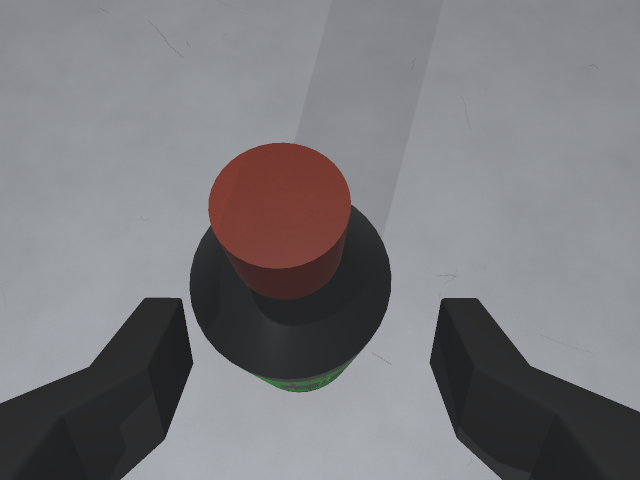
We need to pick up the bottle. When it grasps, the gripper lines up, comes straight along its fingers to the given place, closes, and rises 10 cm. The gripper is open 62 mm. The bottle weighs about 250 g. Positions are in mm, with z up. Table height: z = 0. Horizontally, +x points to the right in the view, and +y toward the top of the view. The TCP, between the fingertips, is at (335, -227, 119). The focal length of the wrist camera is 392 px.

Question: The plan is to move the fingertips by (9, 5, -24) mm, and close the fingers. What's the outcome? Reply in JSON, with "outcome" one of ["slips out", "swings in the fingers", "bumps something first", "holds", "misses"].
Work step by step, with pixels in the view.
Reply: Open fingertips: (240, 330) and (438, 330)
Their height above the table: 95 mm
Way in: a finger hits the bottle at (230, 359).
Answer: {"outcome": "bumps something first"}
